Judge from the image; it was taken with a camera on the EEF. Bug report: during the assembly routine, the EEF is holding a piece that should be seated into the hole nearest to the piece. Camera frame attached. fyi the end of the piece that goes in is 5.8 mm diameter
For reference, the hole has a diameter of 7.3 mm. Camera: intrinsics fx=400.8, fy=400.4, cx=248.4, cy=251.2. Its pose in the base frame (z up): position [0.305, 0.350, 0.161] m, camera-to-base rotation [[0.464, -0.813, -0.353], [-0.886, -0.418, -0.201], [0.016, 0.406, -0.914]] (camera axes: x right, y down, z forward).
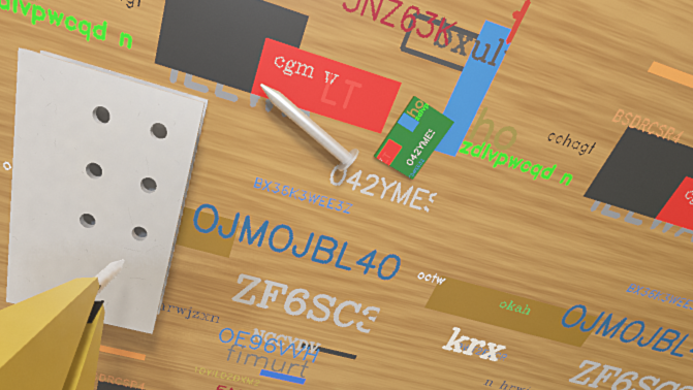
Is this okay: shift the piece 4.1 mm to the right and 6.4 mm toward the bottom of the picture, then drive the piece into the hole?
Not yet. That move goes the wrong way. Swing the piece's tail end 9° to the right, pivoting on its tip. Shift the piece 4.1 mm to the right and 6.4 mm toward the top of the picture. Then push it straight in.
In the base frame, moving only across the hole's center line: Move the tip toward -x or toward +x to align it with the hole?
+x
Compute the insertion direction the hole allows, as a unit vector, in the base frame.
[0.00, 0.00, -1.00]
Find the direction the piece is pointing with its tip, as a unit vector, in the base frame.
[0.04, -0.15, -0.99]
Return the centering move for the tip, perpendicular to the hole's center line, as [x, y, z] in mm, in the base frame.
[7.6, -0.7, 0.0]
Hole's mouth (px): (139, 233)
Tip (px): (123, 260)
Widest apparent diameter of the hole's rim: 16 px
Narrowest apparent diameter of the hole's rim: 14 px
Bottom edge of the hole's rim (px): (140, 240)
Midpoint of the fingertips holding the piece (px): (92, 293)
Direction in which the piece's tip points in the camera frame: [0.13, -0.37, 0.92]
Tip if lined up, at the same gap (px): (131, 246)
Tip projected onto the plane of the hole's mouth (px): (132, 246)
